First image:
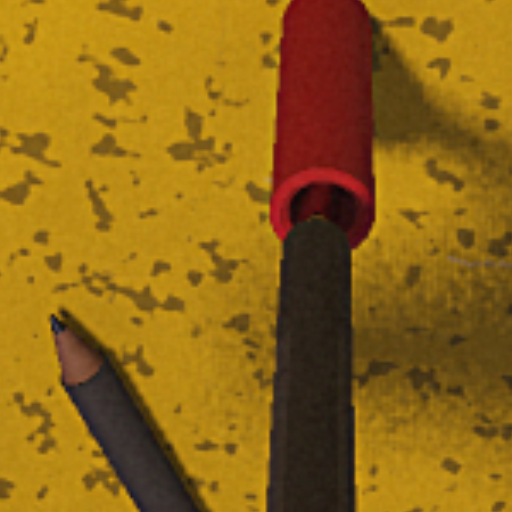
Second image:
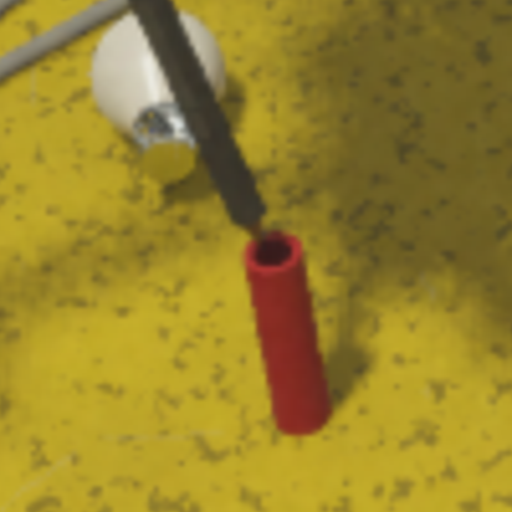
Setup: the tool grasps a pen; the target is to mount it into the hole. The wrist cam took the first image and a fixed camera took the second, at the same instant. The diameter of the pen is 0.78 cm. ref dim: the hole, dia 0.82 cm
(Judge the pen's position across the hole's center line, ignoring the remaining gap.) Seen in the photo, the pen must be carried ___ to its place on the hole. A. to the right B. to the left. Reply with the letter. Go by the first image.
A
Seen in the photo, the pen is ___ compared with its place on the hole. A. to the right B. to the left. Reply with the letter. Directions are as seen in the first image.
B
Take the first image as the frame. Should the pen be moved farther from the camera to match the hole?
Yes
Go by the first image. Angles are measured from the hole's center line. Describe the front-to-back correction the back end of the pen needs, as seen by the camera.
Leaning away from the camera
